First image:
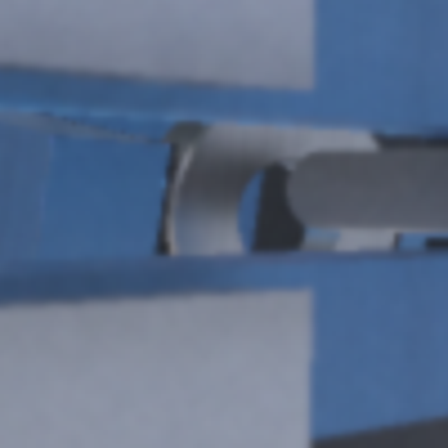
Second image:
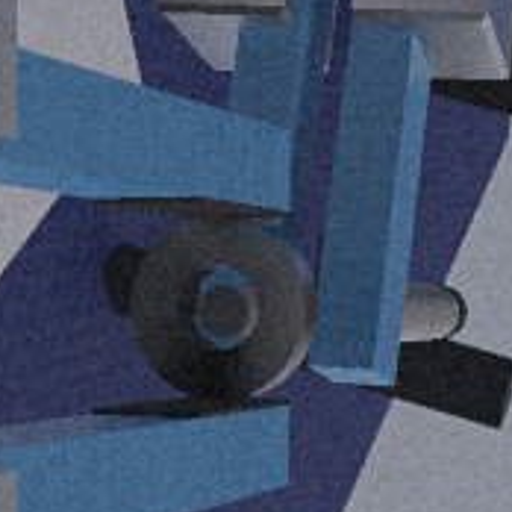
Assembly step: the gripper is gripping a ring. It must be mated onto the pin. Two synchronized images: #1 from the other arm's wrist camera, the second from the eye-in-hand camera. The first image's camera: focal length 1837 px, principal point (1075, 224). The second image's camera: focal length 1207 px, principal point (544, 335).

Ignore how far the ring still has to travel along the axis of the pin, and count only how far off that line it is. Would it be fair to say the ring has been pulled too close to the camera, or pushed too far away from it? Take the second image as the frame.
pulled
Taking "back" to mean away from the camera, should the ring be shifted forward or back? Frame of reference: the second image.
back
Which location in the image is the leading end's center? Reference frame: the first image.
(291, 219)
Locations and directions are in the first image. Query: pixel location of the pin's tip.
(321, 190)
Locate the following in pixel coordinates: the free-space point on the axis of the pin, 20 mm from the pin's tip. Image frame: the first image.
(161, 187)
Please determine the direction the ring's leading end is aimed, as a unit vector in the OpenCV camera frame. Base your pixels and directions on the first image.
[0.86, 0.05, -0.50]
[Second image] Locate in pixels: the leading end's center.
(232, 307)
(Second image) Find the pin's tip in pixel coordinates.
(222, 311)
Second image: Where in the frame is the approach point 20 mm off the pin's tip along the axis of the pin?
(141, 311)
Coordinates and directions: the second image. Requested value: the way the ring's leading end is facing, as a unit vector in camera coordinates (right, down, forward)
[0.17, -0.02, 0.99]
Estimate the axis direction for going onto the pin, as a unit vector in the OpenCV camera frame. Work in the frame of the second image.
[0.13, -0.02, 0.99]
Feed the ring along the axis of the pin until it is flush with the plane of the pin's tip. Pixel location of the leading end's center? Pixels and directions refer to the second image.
(242, 308)
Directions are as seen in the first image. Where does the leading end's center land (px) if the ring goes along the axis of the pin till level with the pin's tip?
(314, 220)
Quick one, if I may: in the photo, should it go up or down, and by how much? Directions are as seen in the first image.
Up, 2.3 mm
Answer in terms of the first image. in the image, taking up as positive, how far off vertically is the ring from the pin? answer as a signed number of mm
-2.3 mm
